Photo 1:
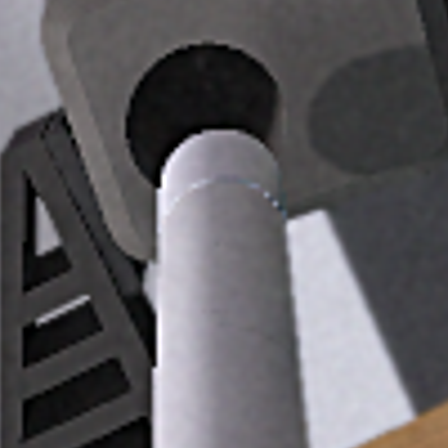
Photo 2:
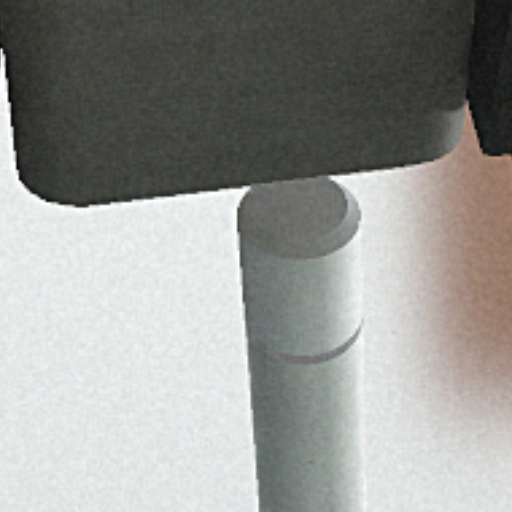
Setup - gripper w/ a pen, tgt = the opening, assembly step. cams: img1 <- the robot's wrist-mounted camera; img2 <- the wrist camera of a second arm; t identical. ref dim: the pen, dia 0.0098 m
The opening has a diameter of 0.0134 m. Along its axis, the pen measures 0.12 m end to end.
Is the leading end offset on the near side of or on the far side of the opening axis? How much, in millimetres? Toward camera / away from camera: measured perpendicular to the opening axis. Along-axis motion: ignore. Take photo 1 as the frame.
2 mm to the far side
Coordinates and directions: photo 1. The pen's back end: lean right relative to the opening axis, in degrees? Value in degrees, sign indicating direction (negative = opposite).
-2.4
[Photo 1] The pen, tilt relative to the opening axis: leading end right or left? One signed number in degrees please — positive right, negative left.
2.4
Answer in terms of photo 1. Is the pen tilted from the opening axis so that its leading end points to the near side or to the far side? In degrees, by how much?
2.2° to the near side
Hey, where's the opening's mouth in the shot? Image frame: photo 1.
(206, 126)
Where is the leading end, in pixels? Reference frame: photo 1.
(221, 185)
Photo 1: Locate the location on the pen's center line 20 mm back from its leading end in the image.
(225, 287)
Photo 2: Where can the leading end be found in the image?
(297, 204)
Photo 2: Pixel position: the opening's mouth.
(293, 101)
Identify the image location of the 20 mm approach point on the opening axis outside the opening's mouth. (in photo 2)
(289, 289)
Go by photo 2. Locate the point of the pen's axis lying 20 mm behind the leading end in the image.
(306, 384)
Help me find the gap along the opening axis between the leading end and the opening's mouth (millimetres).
8
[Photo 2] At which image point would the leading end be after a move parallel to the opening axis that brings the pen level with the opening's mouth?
(299, 121)
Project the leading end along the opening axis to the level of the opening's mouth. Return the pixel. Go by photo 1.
(216, 153)
